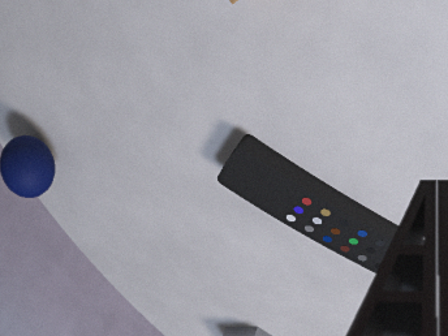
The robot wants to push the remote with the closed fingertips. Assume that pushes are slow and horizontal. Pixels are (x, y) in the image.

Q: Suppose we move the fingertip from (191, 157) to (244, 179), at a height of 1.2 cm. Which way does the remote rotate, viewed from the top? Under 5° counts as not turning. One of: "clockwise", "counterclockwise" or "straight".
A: straight
